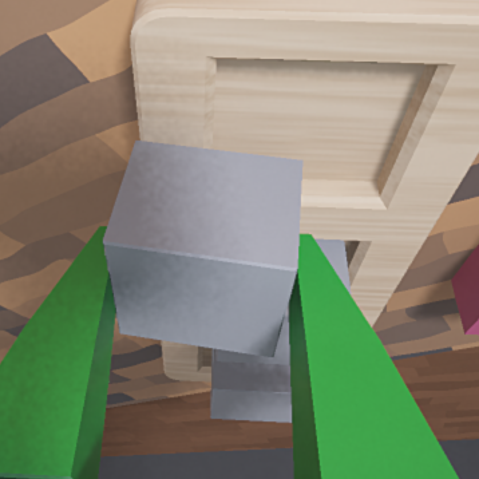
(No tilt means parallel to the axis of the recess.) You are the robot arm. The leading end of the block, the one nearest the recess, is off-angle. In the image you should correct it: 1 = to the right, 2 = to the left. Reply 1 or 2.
2

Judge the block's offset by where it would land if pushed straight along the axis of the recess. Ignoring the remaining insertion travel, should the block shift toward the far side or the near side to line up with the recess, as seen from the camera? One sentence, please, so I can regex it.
It should shift toward the near side.

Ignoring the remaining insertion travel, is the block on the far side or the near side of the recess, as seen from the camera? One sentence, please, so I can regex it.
It is on the far side.

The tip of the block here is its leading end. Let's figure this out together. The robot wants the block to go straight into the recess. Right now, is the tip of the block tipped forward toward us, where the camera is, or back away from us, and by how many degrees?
Back away from us, 5 degrees.

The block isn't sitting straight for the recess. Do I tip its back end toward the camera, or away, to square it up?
Away

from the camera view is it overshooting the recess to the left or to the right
to the left

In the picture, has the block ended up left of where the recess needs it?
Yes

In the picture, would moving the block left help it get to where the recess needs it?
No
